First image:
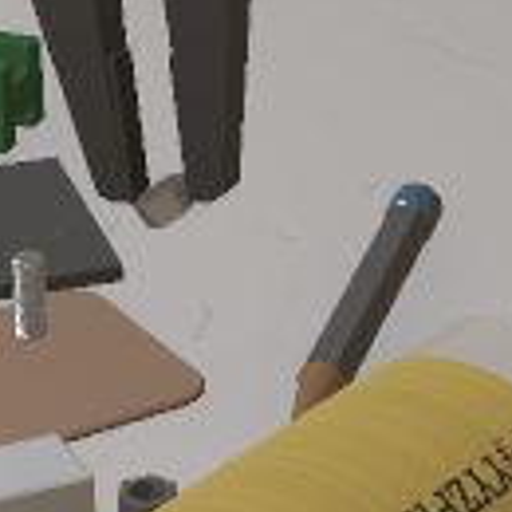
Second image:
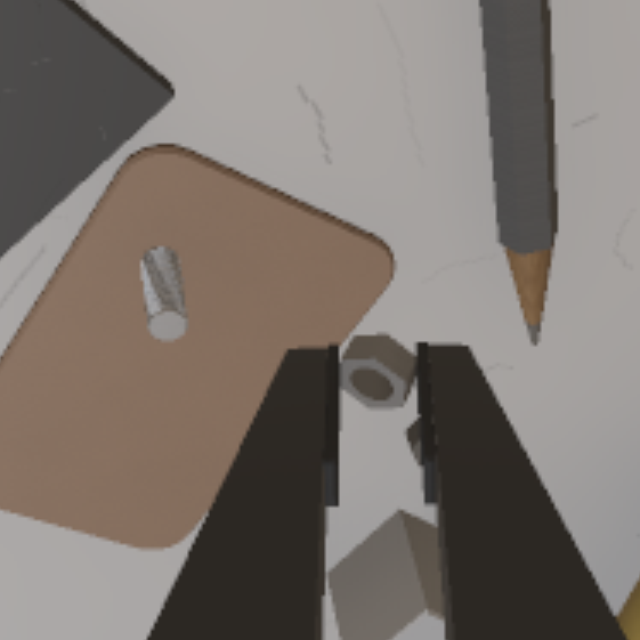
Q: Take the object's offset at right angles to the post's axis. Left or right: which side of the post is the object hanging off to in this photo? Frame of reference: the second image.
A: right
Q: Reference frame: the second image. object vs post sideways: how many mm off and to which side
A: 29 mm, right
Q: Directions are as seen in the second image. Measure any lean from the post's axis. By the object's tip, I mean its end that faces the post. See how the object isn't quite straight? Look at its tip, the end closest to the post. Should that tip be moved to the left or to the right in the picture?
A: Left
